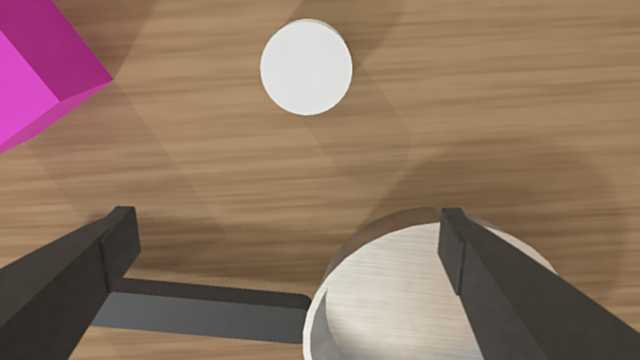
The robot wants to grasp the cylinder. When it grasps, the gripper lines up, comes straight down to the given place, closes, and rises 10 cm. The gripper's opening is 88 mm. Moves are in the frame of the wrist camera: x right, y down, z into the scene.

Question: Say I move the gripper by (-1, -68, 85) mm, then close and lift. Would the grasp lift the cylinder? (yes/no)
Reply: yes

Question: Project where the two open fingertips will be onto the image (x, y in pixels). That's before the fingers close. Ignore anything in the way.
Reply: (202, 65) and (392, 65)
